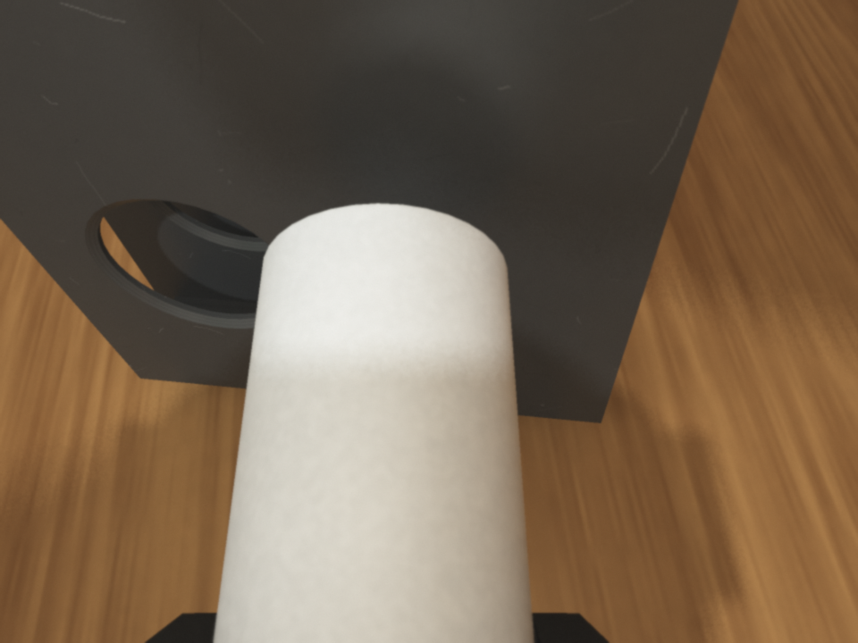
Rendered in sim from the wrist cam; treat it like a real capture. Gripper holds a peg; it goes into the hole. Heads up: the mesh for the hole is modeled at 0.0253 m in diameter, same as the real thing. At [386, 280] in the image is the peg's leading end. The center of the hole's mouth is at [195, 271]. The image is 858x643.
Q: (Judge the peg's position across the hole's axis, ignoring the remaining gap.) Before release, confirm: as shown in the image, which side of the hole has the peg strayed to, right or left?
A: Right

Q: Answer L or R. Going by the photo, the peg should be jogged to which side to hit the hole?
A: L

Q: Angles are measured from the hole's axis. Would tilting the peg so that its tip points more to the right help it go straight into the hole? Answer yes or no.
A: yes

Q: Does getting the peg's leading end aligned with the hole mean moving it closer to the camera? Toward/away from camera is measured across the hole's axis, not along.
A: No
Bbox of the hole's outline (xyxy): [95, 206, 289, 324]
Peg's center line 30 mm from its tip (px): [376, 600]
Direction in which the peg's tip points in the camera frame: [-0.01, -0.87, 0.49]
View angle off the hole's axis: 59.2°
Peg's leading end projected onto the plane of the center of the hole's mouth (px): [401, 206]
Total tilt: 8.9°
